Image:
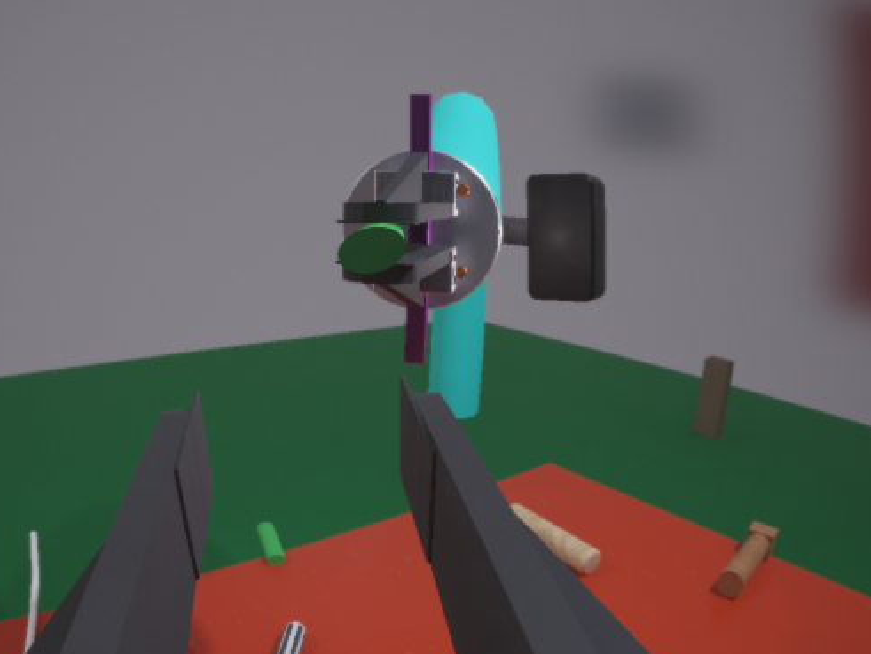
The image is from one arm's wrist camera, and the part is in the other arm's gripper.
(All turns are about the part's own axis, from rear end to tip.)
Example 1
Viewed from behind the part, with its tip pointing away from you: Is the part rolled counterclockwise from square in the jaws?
no
